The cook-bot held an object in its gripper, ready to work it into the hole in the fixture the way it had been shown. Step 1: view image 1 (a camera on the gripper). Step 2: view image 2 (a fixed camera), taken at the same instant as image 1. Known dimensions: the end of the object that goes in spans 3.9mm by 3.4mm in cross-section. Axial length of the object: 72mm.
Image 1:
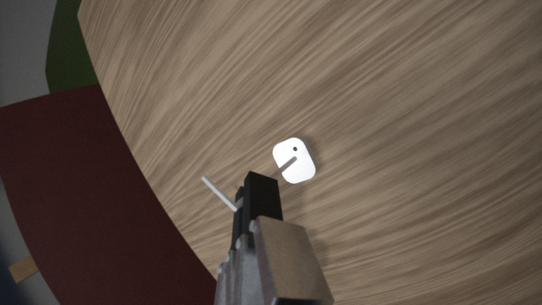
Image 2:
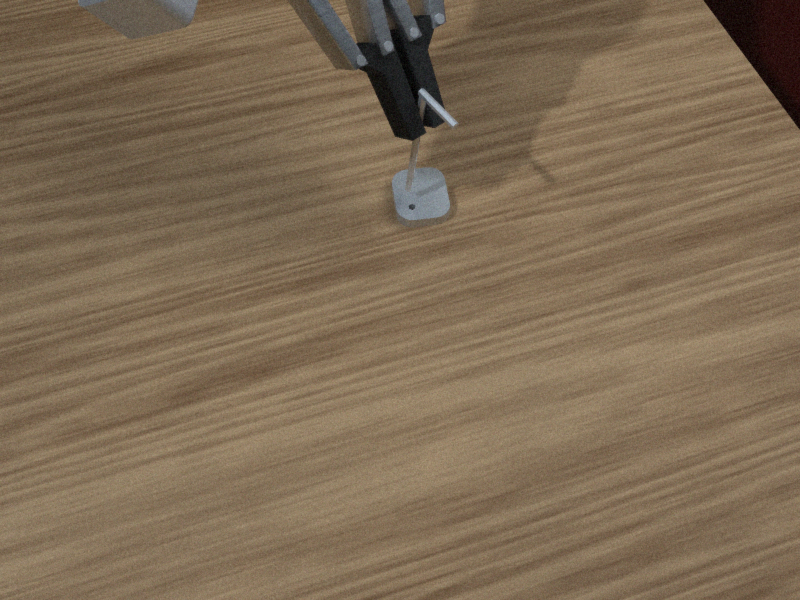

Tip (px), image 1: [295, 158]
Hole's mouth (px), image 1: [295, 149]
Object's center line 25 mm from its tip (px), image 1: [278, 172]
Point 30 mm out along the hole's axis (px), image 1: [277, 161]
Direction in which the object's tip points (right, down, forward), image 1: [0.53, -0.36, 0.77]
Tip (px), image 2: [408, 189]
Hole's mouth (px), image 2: [412, 206]
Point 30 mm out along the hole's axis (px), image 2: [412, 172]
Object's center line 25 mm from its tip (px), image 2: [413, 158]
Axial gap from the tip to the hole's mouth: 0.85 cm
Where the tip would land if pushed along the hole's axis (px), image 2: [408, 199]
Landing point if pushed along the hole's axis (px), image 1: [299, 154]

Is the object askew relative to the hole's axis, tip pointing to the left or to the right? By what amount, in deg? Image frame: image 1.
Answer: 4.1° right

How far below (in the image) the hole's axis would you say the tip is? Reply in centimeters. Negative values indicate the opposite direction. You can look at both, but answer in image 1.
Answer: 0.40

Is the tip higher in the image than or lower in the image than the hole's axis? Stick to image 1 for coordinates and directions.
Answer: Lower

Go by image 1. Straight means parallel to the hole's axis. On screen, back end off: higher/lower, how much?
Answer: Lower, 4.2°

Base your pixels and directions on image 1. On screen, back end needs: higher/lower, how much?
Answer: Higher, 4.2°

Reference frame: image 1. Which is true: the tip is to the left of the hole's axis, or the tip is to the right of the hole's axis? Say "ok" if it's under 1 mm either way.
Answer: Right

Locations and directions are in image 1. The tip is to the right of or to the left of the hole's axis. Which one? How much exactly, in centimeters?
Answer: 0.39 cm right

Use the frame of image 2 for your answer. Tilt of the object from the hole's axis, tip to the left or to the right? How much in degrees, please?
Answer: 5.3° left

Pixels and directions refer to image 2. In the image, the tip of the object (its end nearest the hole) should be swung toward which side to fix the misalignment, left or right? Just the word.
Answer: right
